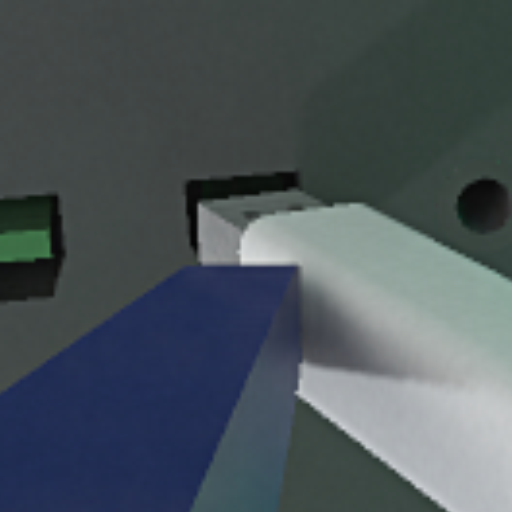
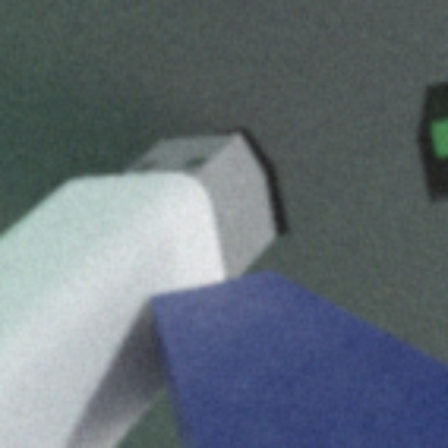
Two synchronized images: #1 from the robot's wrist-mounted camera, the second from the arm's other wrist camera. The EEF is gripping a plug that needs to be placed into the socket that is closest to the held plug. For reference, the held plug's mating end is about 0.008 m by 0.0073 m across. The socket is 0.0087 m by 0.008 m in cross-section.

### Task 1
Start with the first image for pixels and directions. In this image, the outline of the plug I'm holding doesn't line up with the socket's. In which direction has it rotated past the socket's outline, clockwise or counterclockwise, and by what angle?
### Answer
Clockwise, 3°.

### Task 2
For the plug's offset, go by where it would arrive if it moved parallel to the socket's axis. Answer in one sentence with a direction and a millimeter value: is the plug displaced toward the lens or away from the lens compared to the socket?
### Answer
It is displaced 0.8 mm away from the lens.

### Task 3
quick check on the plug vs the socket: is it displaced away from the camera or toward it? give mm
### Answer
away from the camera, 0.8 mm

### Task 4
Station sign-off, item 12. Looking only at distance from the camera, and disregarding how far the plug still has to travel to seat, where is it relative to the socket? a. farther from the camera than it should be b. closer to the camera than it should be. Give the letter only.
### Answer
a

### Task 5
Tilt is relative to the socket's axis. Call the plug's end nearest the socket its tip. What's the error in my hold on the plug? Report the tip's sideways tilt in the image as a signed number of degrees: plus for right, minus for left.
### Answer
-19°

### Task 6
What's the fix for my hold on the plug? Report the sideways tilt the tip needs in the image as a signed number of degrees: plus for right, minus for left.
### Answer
19°

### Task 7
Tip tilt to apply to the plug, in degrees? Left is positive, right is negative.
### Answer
-19°
